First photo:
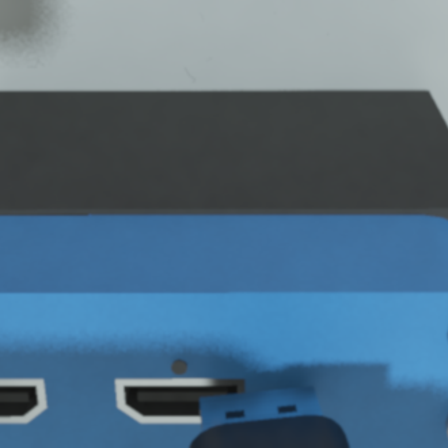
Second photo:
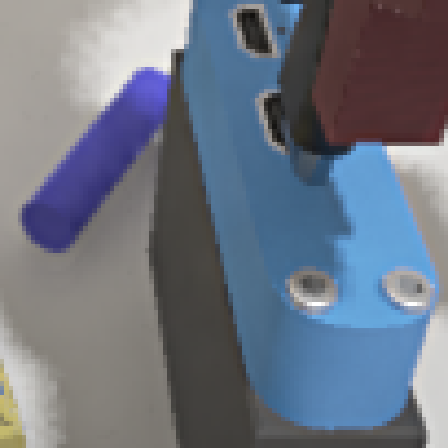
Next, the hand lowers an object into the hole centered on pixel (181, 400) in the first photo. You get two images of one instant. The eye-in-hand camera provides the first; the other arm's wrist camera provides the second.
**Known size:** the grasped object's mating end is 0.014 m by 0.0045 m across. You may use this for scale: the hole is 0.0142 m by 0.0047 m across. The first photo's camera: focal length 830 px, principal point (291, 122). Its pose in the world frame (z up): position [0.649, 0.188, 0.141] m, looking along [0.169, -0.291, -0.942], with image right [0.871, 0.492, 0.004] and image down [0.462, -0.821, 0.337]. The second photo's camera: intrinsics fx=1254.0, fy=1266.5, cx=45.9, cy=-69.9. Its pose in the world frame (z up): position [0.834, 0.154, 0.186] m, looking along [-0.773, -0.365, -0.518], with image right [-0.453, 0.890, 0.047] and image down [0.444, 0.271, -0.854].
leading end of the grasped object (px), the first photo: (257, 406)
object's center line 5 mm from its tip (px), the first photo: (262, 432)
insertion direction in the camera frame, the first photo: [0.00, -0.34, 0.94]
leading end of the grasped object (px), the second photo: (301, 150)
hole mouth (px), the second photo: (281, 121)
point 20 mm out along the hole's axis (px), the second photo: (299, 20)
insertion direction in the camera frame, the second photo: [-0.05, 0.85, 0.52]
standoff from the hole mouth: 2 mm
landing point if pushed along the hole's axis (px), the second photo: (299, 161)
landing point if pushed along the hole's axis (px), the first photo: (257, 394)
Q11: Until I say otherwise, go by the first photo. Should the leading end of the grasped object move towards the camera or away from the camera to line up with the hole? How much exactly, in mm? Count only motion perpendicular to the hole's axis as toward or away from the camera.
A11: away, 2 mm
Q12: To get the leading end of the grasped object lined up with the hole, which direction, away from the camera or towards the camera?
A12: away
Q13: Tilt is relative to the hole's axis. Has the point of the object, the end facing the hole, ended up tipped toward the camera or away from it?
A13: Away from it
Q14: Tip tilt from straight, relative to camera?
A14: 4° away from the camera.
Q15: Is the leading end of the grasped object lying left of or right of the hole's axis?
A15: right
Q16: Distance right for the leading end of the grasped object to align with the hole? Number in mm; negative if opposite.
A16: -9
